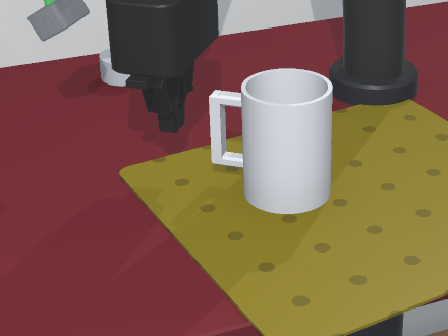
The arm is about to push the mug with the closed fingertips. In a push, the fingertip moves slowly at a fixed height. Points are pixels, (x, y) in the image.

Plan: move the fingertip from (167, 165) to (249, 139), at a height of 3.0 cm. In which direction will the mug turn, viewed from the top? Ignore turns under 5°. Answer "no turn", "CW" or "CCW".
CW
